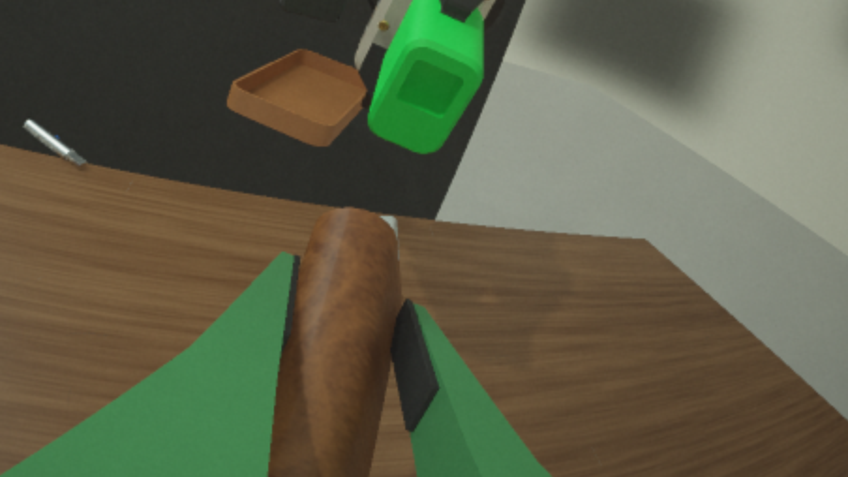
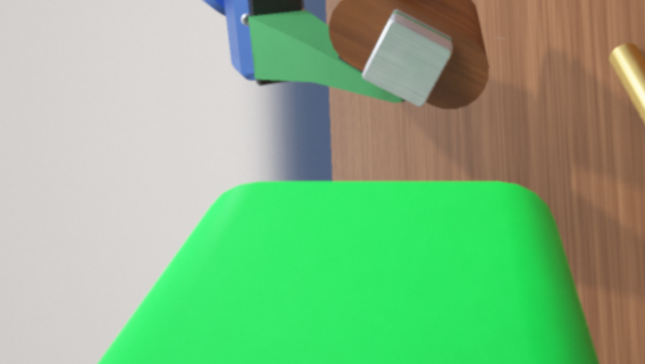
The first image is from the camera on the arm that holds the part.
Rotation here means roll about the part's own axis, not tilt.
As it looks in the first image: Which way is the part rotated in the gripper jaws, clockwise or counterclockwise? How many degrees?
counterclockwise, 28°
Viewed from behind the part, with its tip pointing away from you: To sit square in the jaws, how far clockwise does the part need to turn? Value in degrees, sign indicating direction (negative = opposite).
28
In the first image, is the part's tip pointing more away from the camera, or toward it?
away
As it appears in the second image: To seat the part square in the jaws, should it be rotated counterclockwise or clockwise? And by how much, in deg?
counterclockwise, 28°
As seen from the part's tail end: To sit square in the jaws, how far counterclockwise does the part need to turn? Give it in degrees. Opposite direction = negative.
-28
